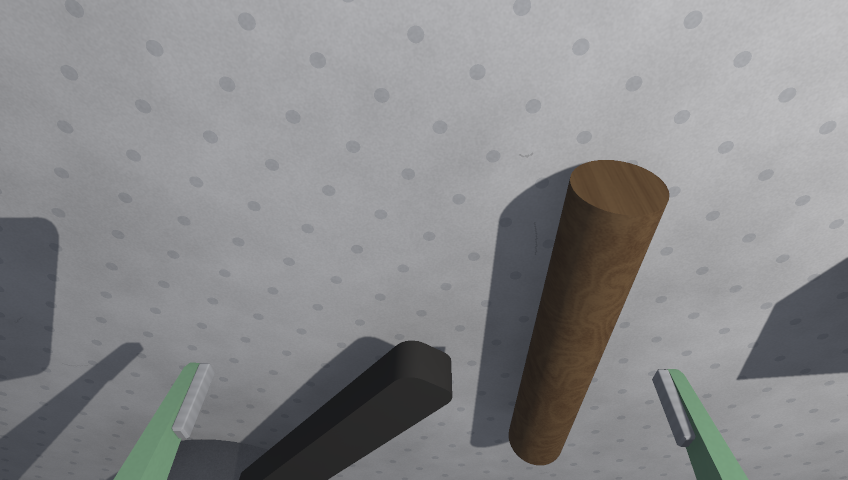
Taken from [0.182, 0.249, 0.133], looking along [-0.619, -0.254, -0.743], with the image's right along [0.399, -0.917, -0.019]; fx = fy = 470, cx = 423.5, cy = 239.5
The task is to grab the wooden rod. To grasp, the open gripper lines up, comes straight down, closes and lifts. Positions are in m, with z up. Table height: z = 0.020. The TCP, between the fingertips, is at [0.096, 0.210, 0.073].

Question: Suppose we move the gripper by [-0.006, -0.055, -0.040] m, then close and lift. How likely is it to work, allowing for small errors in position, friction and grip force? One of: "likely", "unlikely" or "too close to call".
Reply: likely

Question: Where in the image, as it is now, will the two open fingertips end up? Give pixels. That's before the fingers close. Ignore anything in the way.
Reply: [424, 310] and [731, 314]

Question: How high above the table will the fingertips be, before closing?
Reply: 0.013 m
